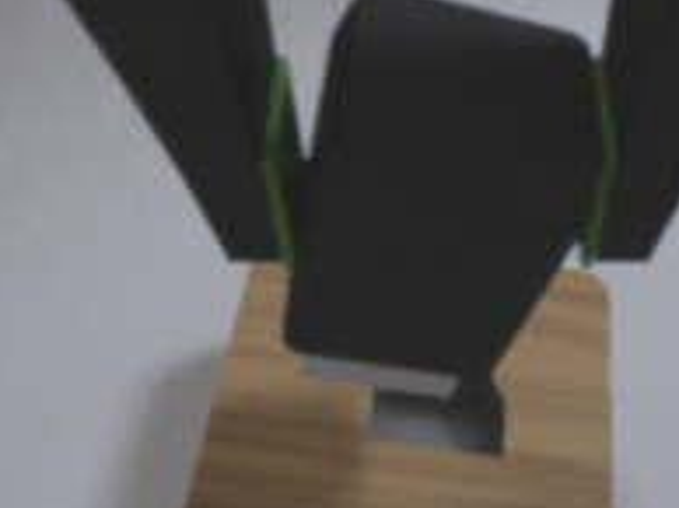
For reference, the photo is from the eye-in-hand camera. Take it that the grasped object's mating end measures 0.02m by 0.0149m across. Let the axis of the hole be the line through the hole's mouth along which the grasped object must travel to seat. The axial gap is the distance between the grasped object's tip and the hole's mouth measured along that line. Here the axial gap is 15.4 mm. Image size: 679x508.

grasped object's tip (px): (376, 340)
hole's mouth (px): (439, 403)
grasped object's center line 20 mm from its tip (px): (412, 248)
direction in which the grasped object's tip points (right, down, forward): [-0.27, 0.47, 0.84]
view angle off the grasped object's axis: 35°
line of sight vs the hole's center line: 31°
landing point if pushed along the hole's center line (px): (370, 398)
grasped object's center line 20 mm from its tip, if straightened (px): (386, 242)

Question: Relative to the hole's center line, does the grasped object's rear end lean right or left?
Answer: right

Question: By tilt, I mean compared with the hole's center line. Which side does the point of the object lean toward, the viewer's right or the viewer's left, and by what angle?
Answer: The viewer's left, 9°

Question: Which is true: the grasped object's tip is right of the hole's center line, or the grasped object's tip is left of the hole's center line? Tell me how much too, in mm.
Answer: 10 mm left

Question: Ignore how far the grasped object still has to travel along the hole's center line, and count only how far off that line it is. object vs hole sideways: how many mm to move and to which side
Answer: 10 mm, right

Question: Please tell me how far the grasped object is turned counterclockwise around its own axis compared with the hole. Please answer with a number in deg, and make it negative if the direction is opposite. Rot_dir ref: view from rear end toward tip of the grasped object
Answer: 5
